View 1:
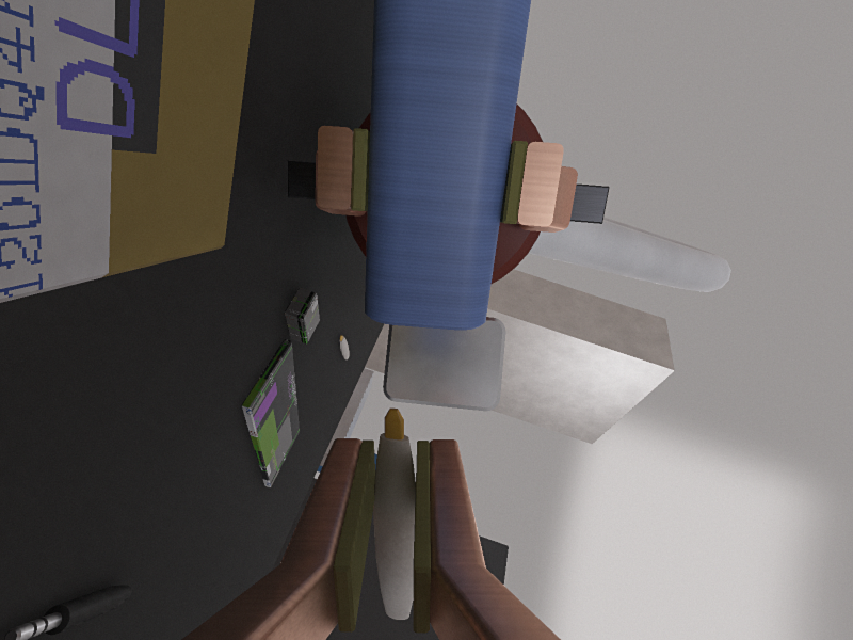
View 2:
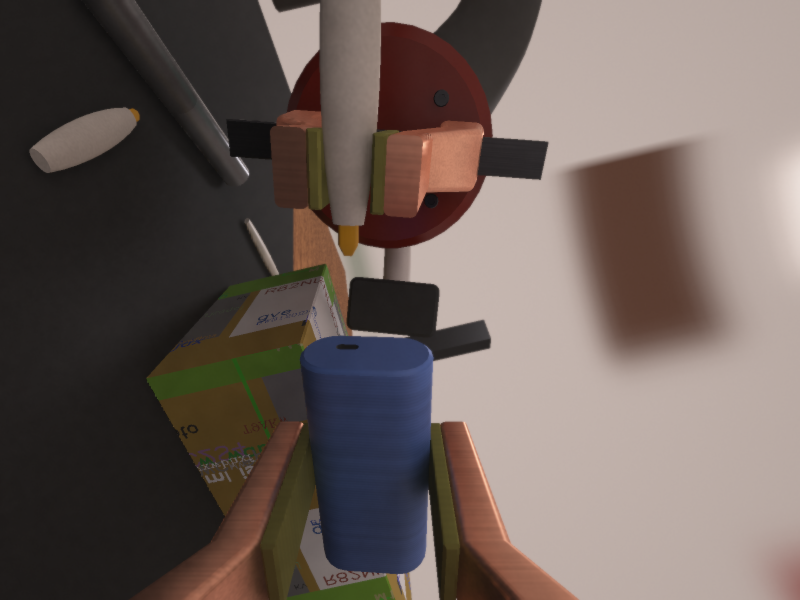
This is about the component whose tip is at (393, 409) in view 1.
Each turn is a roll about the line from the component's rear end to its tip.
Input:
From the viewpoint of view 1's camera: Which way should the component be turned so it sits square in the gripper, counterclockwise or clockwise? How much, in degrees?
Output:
12° counterclockwise
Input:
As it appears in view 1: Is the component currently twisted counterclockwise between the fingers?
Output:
no
